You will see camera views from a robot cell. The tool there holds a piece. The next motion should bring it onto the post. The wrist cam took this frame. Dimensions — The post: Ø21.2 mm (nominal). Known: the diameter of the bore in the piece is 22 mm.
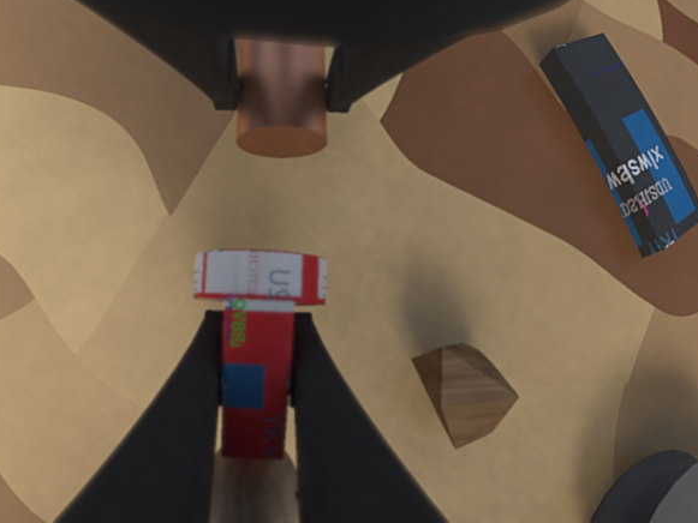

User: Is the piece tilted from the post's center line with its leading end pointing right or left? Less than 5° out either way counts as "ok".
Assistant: ok
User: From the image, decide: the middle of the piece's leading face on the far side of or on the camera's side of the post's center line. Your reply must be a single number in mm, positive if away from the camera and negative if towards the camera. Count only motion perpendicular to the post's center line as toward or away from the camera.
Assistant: -4.3
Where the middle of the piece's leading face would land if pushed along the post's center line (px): (264, 136)
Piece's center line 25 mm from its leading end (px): (256, 377)
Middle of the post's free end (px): (281, 143)
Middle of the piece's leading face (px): (261, 258)
